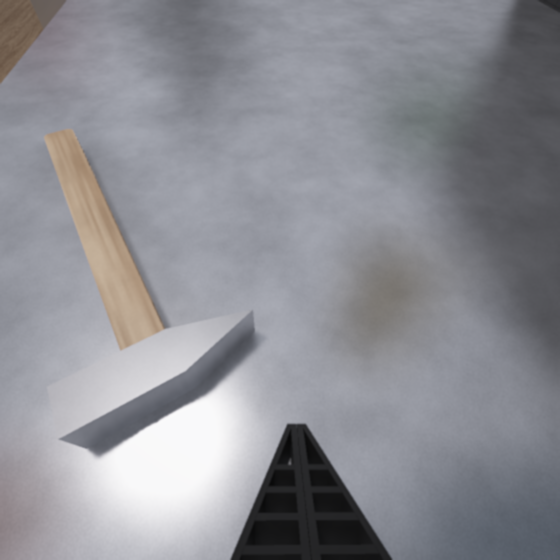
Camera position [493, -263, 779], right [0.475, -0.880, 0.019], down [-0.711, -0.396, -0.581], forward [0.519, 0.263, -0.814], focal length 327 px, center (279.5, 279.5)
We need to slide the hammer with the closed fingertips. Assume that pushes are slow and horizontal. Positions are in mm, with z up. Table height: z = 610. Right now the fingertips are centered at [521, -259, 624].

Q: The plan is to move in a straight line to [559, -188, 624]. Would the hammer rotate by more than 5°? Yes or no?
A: Yes
